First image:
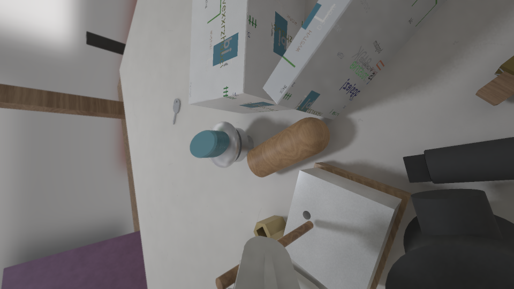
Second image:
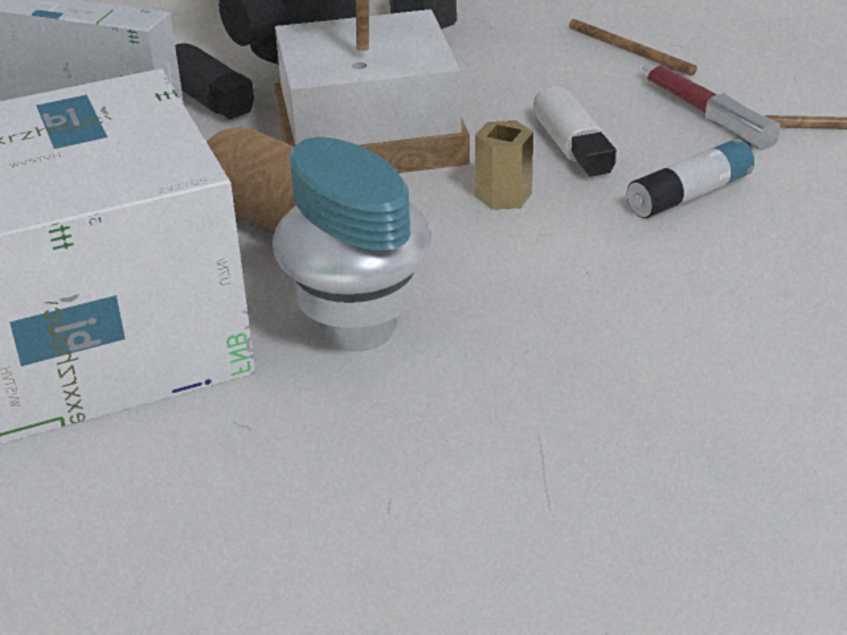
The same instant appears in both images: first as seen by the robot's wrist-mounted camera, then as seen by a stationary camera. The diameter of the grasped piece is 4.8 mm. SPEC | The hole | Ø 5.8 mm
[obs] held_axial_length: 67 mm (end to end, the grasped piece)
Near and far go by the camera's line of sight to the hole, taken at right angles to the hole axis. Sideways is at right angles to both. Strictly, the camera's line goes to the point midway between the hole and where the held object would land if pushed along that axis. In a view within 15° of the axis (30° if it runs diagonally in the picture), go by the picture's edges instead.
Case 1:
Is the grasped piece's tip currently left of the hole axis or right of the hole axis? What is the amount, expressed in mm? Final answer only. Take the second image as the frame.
Right, 1.6 mm

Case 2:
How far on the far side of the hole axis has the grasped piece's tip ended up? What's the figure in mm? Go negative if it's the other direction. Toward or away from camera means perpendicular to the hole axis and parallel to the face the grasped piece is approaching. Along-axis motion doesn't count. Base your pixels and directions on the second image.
5.7

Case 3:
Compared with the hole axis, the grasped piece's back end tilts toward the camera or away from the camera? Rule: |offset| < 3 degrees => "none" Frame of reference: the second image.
none

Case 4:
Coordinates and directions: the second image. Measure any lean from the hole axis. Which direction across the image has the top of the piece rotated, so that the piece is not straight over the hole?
Right

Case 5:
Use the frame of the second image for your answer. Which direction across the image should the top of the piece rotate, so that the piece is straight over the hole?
Left
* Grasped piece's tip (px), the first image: [310, 224]
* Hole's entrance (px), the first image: [306, 215]
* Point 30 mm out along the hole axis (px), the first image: [279, 229]
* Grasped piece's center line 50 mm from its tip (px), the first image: [252, 262]
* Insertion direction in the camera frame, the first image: [0.69, 0.01, 0.72]
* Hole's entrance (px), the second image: [359, 65]
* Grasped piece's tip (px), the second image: [362, 48]
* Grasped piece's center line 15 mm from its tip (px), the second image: [362, 10]
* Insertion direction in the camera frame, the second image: [0.03, 0.80, 0.60]
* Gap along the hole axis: 4.2 mm
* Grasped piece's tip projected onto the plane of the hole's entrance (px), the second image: [363, 58]
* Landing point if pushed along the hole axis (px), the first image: [313, 222]

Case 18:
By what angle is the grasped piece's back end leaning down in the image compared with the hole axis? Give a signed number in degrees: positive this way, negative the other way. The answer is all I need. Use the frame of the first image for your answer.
1
